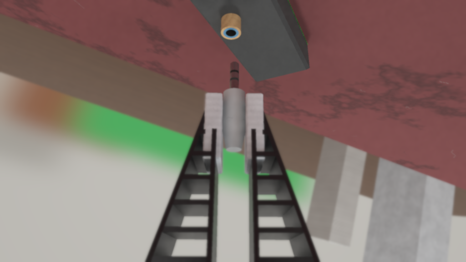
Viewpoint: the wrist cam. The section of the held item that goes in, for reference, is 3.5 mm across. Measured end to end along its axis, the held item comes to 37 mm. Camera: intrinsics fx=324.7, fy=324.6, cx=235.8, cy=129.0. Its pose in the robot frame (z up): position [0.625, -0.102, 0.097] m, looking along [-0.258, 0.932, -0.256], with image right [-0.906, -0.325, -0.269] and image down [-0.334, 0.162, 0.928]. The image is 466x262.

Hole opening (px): (231, 33)
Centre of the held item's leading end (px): (234, 63)
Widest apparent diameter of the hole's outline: 11 px
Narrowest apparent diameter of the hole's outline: 7 px
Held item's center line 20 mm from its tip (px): (234, 107)
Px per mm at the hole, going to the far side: 1.7
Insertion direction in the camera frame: [0.00, -0.92, 0.39]
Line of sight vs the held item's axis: 55.4°
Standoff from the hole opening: 11.0 mm
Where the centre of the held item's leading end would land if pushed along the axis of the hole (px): (234, 41)
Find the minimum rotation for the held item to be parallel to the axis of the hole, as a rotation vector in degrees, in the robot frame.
[0, 0, 0]
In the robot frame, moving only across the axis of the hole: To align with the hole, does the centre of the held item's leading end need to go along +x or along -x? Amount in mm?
+x, 3.2 mm
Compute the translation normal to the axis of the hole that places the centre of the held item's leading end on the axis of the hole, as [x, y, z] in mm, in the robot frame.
[3.2, -4.3, -0.3]
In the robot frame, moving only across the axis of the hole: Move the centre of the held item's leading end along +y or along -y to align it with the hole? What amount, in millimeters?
-y, 4.3 mm
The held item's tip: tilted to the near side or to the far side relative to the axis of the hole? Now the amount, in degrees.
0.0°
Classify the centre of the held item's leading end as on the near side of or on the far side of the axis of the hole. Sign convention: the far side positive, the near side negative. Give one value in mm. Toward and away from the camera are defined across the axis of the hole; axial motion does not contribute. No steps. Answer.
5.1
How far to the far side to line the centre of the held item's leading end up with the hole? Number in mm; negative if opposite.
-5.1
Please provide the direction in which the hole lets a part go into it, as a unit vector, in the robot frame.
[0.20, 0.21, -0.96]
